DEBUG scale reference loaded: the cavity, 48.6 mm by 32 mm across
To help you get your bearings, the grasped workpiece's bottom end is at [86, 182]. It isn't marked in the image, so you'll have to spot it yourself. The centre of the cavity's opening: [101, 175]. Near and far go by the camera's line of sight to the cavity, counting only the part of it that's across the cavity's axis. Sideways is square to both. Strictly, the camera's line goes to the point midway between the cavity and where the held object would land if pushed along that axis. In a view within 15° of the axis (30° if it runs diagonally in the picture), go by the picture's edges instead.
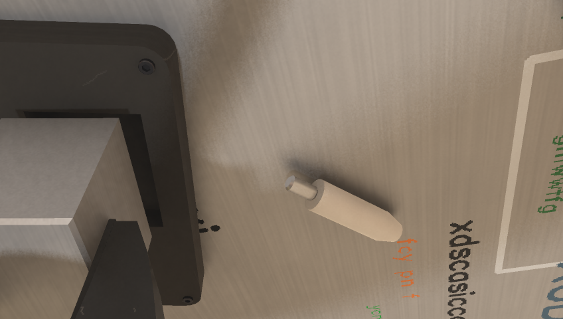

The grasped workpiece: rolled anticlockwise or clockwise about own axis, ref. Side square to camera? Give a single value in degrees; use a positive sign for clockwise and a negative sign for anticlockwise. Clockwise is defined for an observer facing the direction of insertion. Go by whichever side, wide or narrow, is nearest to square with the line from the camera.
-31.7

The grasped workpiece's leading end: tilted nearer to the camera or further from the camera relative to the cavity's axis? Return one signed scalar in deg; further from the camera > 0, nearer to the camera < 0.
1.2

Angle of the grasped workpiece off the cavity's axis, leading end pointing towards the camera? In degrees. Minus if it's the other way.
-1.2

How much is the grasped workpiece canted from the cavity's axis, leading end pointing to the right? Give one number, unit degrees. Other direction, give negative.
1.2

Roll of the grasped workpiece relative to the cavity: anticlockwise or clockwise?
Anticlockwise

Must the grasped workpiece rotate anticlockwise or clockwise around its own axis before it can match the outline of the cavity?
Clockwise

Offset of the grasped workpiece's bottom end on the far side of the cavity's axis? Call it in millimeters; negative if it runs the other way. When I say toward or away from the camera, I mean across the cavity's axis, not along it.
-2.6

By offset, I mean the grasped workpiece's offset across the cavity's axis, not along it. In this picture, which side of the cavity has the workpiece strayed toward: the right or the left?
It has strayed toward the left.

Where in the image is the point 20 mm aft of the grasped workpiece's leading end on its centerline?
[61, 234]

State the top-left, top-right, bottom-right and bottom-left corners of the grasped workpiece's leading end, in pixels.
[7, 119], [117, 118], [149, 232], [61, 232]

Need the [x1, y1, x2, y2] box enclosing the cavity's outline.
[23, 111, 163, 227]

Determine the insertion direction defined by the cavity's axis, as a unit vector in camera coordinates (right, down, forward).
[-0.01, -0.67, 0.75]

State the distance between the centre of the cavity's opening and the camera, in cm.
15.4 cm

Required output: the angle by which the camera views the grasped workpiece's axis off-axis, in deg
47.6

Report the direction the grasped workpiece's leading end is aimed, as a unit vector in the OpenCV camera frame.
[0.00, -0.64, 0.77]

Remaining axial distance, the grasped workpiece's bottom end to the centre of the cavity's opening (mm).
6.6 mm

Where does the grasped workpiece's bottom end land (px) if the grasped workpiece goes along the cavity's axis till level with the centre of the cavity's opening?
[92, 166]

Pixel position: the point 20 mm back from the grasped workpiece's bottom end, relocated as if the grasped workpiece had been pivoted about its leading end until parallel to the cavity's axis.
[62, 235]
